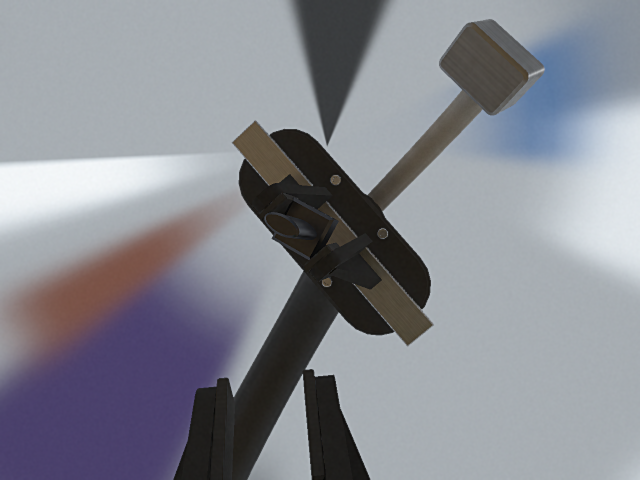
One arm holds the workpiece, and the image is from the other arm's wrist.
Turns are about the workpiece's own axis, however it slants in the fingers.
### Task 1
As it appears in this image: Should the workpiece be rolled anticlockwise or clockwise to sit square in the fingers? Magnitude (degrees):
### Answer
20° clockwise
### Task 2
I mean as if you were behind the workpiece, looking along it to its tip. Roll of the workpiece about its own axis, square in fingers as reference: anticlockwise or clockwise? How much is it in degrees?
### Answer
20° clockwise
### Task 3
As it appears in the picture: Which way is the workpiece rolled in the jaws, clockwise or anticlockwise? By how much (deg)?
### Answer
20° anticlockwise
